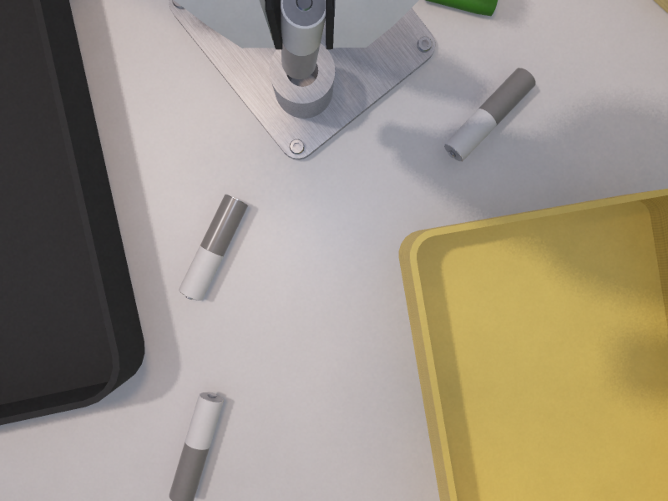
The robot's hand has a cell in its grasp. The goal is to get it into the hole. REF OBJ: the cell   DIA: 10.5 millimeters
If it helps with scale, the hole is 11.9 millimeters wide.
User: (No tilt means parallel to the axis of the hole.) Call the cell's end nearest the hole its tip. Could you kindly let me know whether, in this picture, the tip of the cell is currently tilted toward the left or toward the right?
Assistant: The tip is tilted toward the left.
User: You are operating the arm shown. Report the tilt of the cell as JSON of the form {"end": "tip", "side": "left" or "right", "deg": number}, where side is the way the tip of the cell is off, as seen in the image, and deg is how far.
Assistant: {"end": "tip", "side": "left", "deg": 3}
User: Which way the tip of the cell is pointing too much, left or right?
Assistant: It points too much to the left.
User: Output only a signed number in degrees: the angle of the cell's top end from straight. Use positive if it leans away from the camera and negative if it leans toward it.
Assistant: -2
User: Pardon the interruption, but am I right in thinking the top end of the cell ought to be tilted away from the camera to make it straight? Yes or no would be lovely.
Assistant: Yes
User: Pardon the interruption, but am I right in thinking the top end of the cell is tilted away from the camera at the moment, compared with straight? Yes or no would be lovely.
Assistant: No
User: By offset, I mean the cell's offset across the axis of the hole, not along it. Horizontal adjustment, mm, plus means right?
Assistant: 0.8 mm
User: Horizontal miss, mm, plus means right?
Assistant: -0.8 mm
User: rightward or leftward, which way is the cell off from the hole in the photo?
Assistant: leftward
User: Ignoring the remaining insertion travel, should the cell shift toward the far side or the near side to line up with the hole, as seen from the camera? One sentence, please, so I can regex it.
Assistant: It should shift toward the far side.
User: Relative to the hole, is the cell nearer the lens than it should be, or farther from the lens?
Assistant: Nearer
